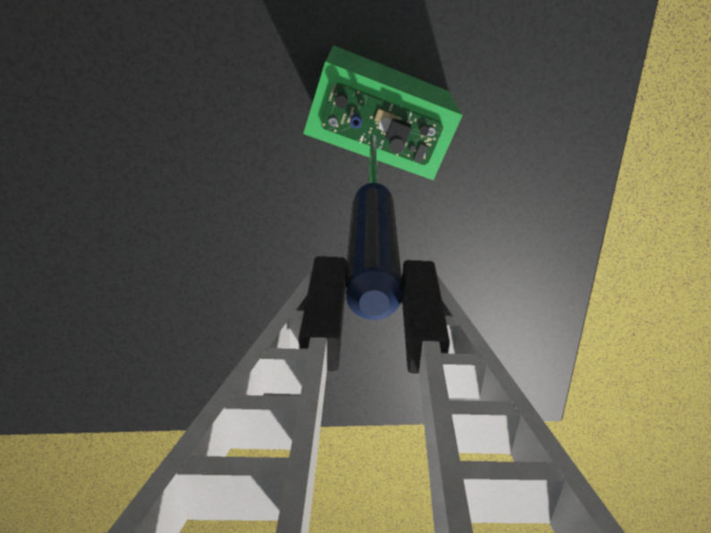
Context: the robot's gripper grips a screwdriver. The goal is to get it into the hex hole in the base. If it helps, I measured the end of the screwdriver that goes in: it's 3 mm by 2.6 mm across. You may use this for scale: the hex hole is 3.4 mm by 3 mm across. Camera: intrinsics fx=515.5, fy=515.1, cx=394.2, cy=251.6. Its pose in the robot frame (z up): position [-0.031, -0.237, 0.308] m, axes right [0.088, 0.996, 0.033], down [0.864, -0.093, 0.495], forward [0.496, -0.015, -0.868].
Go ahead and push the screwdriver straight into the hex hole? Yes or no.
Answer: No. Tilt the screwdriver's rear end 4 deg away from the camera, pivoting on its tip. Roll it 17 deg clockwise, as seen from its rear end. Move the screwdriver 9 mm left and 5 mm towards the camera. Then slide it straight in.
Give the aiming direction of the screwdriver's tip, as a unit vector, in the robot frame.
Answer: [0.06, -0.01, -1.00]
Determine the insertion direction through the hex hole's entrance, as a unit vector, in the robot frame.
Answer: [0.00, 0.00, -1.00]
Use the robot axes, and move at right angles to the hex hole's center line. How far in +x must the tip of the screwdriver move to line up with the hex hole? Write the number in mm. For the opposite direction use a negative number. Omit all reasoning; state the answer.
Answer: -6
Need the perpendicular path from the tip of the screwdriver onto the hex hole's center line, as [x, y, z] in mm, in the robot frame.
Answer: [-6.3, -7.6, 0.0]
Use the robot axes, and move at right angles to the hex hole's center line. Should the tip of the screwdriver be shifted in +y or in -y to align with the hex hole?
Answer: -y
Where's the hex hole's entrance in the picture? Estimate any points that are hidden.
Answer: (355, 122)
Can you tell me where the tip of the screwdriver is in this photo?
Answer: (373, 137)
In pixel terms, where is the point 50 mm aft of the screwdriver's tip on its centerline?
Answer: (373, 168)
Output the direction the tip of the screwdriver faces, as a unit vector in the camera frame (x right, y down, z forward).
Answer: [-0.04, -0.44, 0.90]
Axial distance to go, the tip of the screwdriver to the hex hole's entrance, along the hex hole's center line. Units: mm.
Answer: 6 mm
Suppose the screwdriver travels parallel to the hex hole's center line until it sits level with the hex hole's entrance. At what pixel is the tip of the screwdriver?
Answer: (373, 134)
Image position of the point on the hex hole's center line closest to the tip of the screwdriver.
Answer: (355, 126)
